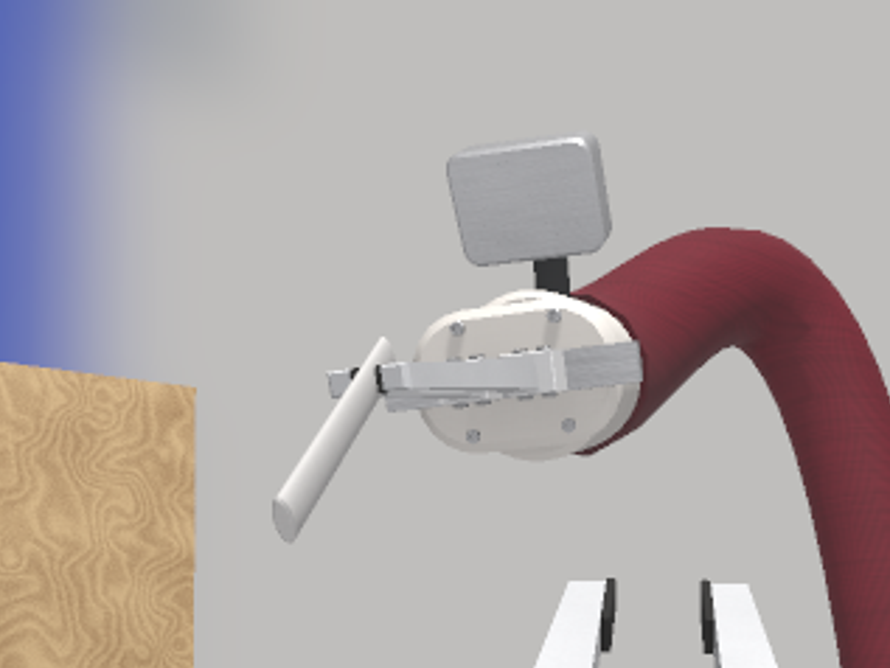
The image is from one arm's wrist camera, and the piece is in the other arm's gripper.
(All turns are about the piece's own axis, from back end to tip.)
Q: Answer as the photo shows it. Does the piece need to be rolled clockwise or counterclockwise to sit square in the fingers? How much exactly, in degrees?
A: 9 degrees counterclockwise
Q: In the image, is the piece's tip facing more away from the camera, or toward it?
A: toward
